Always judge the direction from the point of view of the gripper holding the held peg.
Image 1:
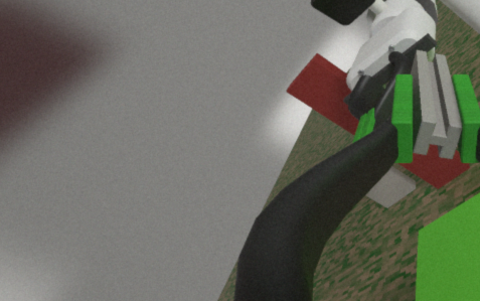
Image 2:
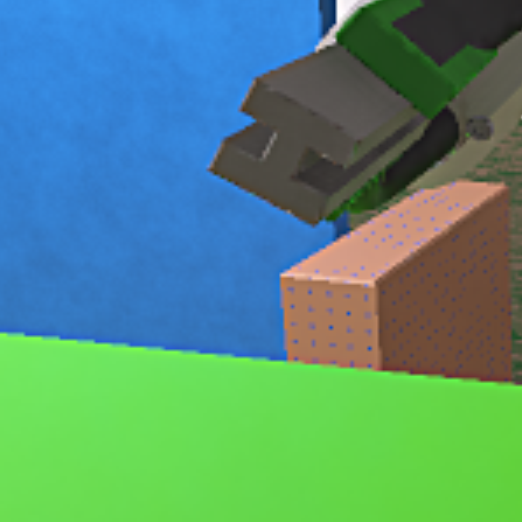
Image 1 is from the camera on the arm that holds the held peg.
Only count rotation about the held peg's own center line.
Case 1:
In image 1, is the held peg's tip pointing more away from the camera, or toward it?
away

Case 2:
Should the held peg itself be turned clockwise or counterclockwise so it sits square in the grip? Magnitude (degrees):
counterclockwise, 13°
